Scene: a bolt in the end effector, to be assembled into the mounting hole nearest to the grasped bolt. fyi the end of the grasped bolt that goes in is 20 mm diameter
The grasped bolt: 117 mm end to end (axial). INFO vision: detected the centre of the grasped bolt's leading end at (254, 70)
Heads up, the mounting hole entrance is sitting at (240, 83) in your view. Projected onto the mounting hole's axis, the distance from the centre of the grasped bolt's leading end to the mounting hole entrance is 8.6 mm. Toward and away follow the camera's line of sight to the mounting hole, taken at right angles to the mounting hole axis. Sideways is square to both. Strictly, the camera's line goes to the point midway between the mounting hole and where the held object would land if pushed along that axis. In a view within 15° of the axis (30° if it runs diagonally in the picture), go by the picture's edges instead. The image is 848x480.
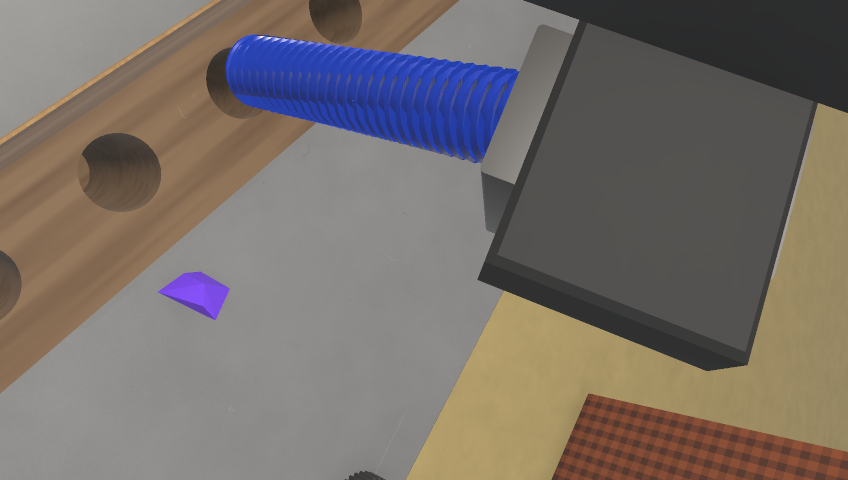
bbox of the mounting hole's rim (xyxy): [206, 47, 272, 118]
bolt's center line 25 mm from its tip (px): (313, 82)
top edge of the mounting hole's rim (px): (229, 47)
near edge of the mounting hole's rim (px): (208, 91)
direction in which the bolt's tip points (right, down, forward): [-0.76, -0.28, 0.59]
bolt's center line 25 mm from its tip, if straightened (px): (302, 58)
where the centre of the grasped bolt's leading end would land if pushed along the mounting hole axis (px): (240, 74)
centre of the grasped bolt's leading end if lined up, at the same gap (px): (254, 80)
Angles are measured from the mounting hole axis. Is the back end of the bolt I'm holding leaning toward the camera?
No.
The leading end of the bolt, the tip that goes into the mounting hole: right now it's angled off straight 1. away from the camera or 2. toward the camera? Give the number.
2
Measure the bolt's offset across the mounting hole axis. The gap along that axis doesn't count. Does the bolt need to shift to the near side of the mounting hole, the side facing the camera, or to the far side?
near
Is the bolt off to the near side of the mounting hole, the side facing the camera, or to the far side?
far
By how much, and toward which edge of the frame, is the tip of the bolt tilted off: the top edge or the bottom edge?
14° toward the top edge
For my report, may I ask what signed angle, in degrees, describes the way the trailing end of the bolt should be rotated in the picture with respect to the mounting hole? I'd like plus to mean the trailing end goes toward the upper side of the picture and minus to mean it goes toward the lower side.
+14°
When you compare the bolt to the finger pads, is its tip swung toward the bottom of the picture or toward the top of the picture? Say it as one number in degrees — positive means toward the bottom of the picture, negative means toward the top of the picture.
-6
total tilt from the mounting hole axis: 15 deg
